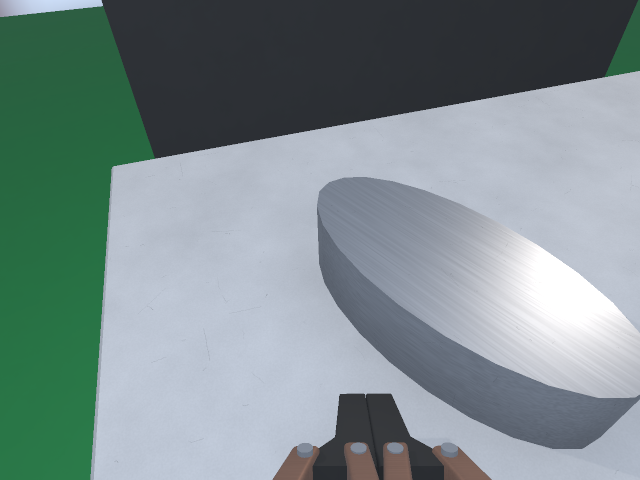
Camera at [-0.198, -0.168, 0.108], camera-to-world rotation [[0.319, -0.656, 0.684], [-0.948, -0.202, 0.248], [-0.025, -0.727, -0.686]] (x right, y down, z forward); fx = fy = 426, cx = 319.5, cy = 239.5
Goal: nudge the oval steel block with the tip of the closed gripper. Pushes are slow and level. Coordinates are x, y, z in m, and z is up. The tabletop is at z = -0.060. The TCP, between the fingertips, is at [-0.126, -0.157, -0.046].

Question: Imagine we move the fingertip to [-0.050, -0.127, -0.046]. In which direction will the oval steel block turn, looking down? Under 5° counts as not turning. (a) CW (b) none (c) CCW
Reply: a

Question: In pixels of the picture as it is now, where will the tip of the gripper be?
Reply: [343, 251]

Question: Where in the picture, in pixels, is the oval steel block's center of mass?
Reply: [444, 291]

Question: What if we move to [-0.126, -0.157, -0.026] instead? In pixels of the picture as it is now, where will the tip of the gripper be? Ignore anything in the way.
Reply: [368, 383]

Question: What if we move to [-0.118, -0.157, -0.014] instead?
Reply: [375, 341]
